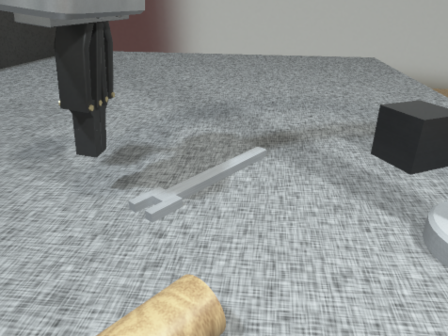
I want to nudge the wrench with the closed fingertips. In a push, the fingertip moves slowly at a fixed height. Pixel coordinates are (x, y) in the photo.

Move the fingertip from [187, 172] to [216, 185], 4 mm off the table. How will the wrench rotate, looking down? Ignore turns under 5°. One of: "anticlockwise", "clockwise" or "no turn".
anticlockwise
